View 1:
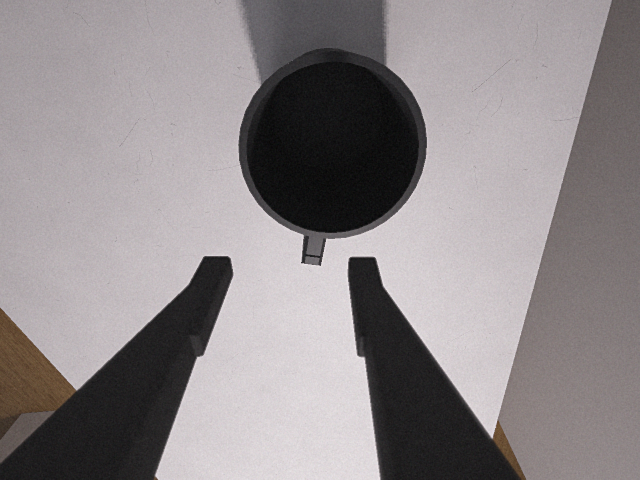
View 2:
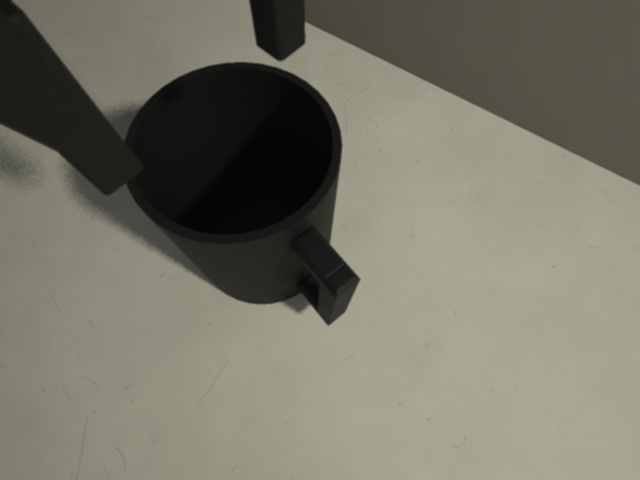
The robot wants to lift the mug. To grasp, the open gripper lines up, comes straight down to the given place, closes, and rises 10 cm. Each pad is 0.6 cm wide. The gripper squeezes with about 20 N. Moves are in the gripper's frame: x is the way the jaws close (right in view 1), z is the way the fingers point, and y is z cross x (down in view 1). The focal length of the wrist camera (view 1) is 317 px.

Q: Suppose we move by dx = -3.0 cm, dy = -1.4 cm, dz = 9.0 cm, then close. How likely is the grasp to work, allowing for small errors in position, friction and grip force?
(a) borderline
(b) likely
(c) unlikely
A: b
